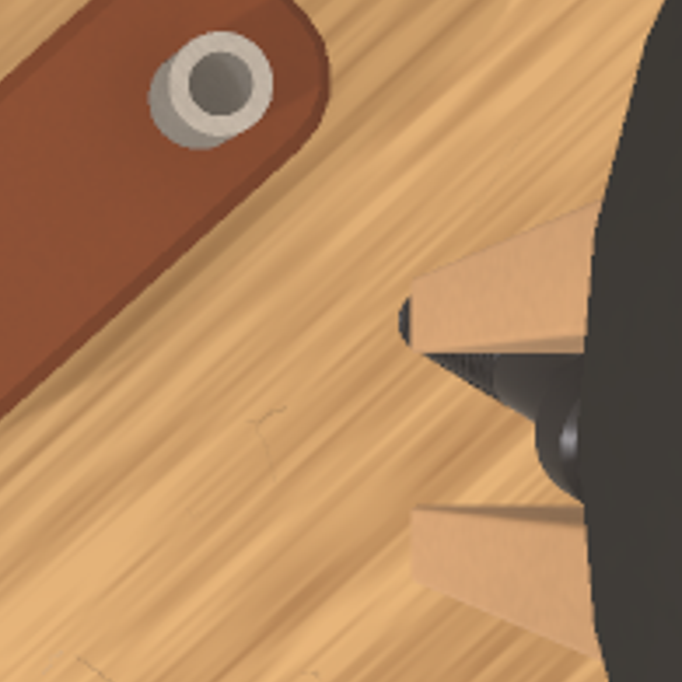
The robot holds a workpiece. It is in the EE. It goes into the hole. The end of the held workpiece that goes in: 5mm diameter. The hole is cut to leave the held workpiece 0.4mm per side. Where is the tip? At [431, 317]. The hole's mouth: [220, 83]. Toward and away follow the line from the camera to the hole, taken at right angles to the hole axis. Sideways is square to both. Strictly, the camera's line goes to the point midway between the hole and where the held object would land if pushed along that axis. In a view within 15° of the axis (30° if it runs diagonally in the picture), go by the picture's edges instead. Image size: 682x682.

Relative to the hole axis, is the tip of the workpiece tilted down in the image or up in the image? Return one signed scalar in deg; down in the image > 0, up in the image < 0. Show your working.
Tip at [431, 317]
20 mm back along its center line: [576, 398]
If it were straight, that would be at [582, 294]
The difference has a component of 96.5 px down in the image
At about 17.35 px/mm, that's 96.5 / 17.35 = 5.6 mm
Its back end leans asin(5.6 / 20) = 16° that way, so its tip points up in the image
So: -16
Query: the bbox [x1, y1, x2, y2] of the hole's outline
[188, 51, 253, 116]
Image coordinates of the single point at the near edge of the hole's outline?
[190, 96]
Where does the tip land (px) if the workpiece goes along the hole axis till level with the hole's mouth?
[277, 342]
